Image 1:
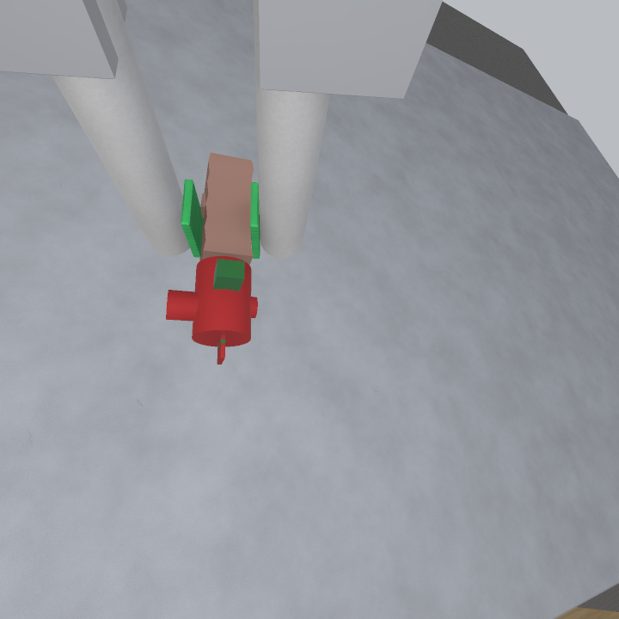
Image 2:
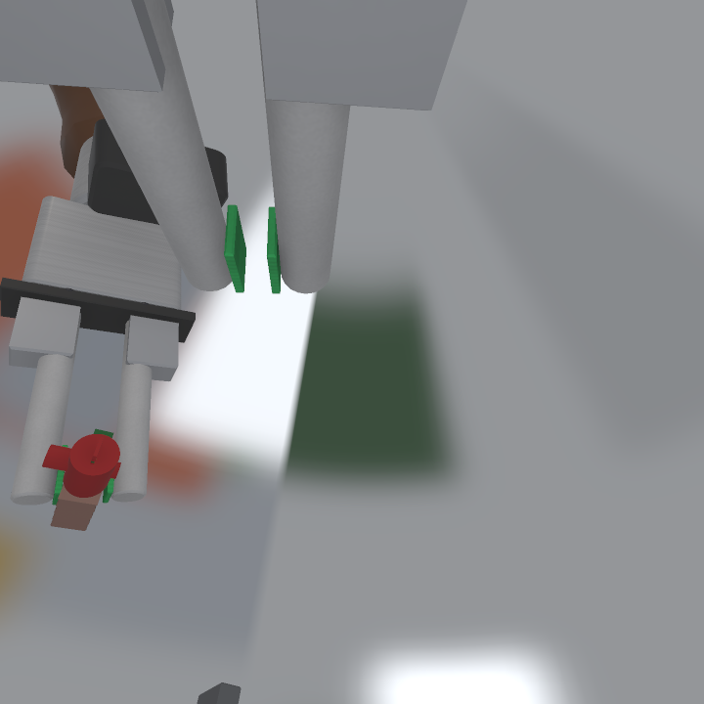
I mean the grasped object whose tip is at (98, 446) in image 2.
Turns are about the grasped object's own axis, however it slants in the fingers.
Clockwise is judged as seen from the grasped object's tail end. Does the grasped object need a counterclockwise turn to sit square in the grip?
no
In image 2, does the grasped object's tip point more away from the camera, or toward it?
toward
